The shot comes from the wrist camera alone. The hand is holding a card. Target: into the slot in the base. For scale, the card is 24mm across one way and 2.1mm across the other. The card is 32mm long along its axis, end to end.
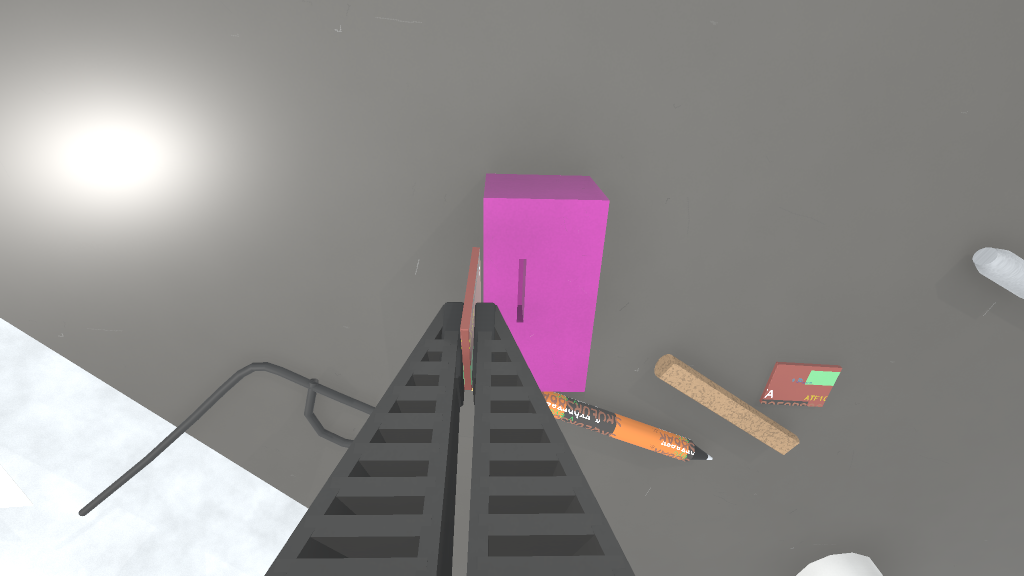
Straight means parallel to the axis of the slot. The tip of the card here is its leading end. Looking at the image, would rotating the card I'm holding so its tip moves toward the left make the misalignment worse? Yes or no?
No
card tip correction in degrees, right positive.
-3
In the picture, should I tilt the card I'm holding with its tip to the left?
Yes
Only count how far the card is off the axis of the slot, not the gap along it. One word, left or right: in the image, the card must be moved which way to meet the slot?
right
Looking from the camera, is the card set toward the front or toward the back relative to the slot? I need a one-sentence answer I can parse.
It is set toward the front.
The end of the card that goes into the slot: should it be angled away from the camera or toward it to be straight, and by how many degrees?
Away from the camera, 15°
